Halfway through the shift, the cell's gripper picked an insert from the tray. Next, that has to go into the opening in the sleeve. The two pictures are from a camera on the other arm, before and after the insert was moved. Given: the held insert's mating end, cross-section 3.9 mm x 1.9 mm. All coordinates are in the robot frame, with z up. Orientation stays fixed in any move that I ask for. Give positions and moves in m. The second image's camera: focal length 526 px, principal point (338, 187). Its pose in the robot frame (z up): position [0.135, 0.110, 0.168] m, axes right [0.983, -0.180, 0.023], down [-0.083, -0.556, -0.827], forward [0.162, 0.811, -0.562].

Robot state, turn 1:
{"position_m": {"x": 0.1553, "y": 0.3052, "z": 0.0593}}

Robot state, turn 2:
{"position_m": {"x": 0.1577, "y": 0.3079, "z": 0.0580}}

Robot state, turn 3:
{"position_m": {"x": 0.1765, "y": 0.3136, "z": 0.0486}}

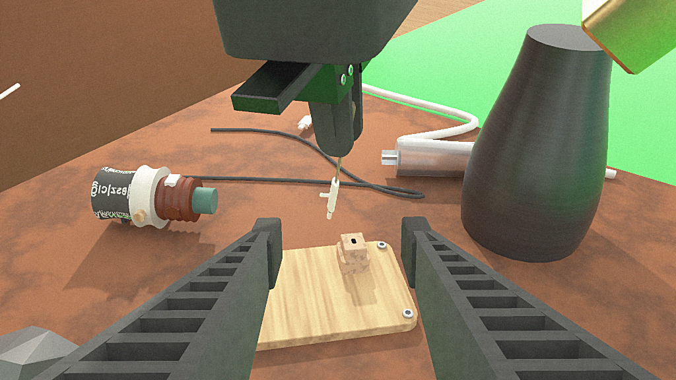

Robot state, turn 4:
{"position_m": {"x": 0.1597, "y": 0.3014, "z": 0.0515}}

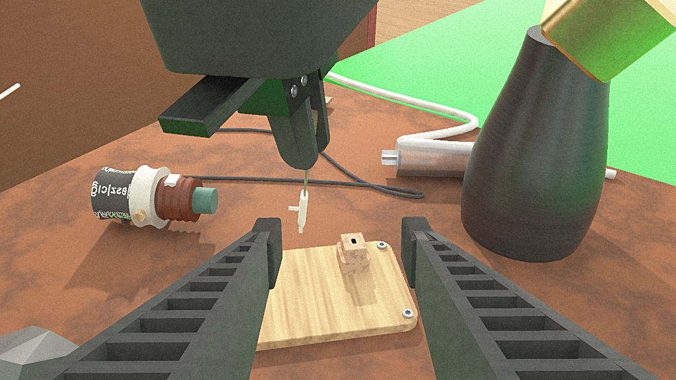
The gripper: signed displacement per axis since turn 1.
{"x": 0.0044, "y": -0.0038, "z": -0.0078}

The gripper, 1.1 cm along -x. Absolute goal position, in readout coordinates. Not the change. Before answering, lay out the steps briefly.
Now at {"x": 0.1597, "y": 0.3014, "z": 0.0515}
Move by {"x": -0.0110, "y": 0.0000, "z": 0.0000}
x: 0.1597 - 0.0110 = 0.1487
y: 0.3014 + 0.0000 = 0.3014
z: 0.0515 + 0.0000 = 0.0515
Final answer: {"x": 0.1487, "y": 0.3014, "z": 0.0515}
